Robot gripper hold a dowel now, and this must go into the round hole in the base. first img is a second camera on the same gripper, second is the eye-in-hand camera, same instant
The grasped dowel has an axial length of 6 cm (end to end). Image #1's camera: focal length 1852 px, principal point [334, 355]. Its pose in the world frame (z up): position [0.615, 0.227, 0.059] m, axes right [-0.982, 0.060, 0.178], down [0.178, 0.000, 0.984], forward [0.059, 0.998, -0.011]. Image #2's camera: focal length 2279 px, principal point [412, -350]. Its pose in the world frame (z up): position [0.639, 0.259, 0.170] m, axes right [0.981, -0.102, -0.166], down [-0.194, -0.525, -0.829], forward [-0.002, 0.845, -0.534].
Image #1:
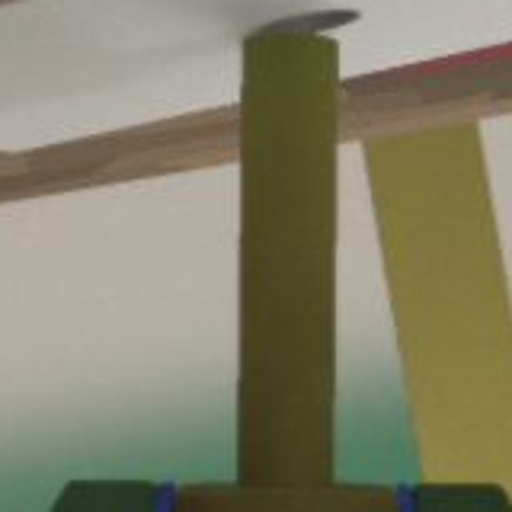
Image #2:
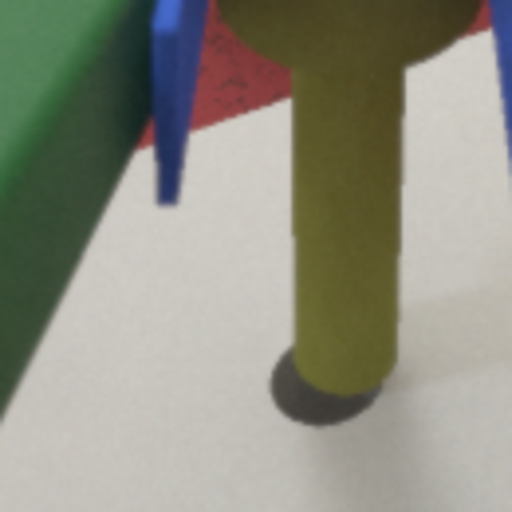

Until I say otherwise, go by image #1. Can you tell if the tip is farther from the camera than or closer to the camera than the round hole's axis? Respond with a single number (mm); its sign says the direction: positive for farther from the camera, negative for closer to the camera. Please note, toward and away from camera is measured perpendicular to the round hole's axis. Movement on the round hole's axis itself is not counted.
+1
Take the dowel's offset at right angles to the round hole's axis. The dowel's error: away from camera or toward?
Away from the camera.
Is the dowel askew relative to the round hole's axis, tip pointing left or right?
Right
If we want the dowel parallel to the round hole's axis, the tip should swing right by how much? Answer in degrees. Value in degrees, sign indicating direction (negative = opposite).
-11
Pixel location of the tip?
[290, 41]
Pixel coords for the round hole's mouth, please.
[305, 24]
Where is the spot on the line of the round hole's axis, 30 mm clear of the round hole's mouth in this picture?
[371, 383]
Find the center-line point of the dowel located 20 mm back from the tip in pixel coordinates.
[287, 282]
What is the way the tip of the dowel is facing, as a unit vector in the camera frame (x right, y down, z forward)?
[0.01, -1.00, 0.01]
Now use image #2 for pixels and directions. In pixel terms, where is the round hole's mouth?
[328, 376]
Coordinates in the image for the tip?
[345, 352]
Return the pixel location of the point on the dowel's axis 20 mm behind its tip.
[347, 165]
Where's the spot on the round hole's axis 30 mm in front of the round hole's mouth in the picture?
[249, 94]
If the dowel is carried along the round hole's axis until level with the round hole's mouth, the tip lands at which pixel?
[347, 360]
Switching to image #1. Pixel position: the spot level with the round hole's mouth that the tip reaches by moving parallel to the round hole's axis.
[288, 30]
